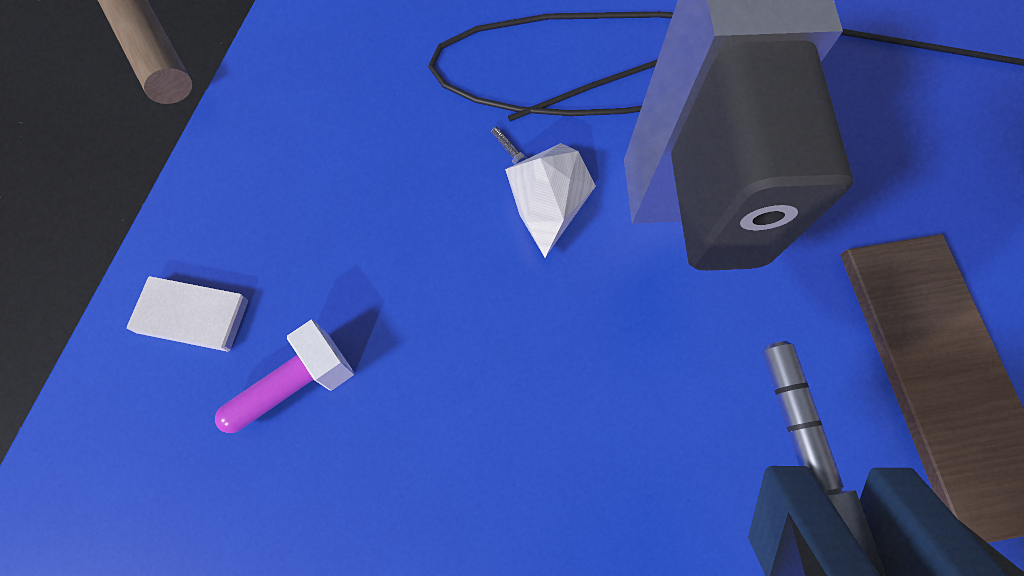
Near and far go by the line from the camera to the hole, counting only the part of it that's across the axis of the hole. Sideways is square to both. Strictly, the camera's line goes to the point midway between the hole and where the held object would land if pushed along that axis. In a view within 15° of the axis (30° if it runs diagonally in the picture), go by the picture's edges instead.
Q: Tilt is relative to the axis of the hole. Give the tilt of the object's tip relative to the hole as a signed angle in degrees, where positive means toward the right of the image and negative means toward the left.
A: -7°
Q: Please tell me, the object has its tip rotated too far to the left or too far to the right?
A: Too far to the left.
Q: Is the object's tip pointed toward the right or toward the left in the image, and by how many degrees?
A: Toward the left, 7°
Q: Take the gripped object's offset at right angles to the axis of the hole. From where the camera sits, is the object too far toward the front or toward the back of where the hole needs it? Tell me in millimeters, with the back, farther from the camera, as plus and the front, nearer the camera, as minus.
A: -1.8 mm
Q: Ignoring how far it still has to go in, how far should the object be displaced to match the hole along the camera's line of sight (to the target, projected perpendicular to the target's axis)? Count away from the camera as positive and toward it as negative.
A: +1.8 mm
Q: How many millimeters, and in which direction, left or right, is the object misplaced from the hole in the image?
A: 3.6 mm, left
